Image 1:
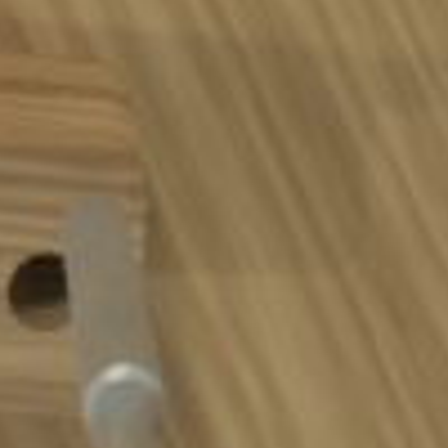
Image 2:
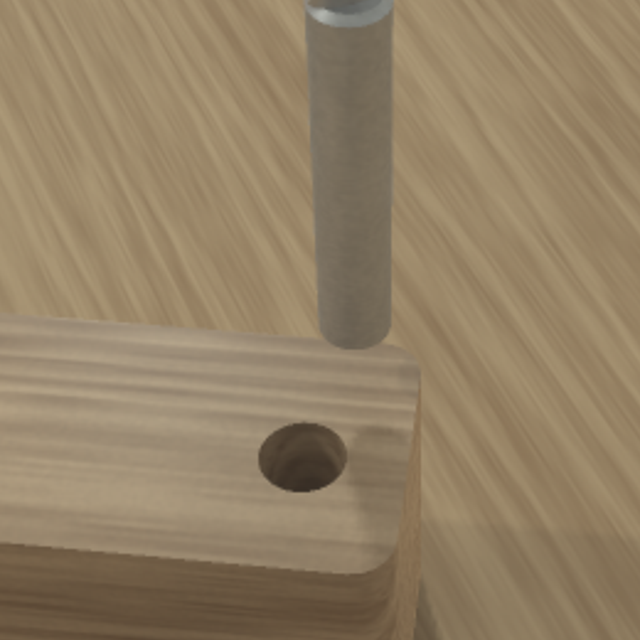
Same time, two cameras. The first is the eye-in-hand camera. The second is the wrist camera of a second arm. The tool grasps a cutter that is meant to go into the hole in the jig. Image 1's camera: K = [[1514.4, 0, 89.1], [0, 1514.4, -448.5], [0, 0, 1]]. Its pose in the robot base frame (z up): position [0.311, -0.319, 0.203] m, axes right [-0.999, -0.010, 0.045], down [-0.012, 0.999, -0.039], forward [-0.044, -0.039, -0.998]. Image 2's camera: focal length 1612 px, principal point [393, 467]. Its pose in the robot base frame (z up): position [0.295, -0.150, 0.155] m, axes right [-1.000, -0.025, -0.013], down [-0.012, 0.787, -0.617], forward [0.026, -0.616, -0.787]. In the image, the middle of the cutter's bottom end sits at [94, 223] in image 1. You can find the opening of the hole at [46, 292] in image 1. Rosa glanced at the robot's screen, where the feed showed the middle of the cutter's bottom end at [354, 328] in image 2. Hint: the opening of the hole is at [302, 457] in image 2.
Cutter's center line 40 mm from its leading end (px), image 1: [128, 429]
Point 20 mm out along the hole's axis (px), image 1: [49, 386]
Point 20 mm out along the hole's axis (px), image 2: [289, 310]
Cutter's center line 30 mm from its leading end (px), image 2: [350, 72]
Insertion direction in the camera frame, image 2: [0.01, 0.62, 0.79]
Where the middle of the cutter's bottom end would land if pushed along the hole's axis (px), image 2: [357, 376]
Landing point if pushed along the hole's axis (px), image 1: [90, 197]

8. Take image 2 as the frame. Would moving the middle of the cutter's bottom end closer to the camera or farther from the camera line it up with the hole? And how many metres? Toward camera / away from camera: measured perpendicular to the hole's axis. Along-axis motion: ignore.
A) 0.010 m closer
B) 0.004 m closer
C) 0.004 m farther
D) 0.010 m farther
A

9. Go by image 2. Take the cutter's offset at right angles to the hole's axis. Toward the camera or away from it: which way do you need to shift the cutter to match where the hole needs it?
Toward

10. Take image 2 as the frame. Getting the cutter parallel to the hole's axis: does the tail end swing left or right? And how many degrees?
Left, 1°
